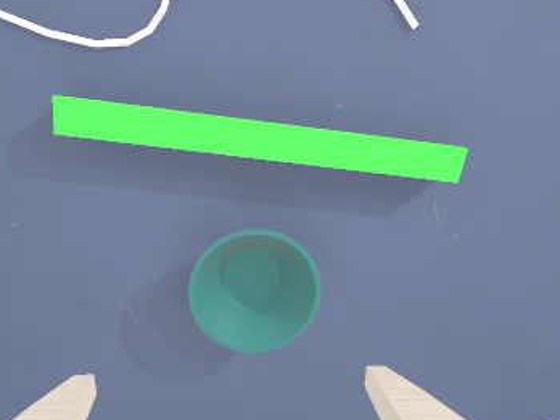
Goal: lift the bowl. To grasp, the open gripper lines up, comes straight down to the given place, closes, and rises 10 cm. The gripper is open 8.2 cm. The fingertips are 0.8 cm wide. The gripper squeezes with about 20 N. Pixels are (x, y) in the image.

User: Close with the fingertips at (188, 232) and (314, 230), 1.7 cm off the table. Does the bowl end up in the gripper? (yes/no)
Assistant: no
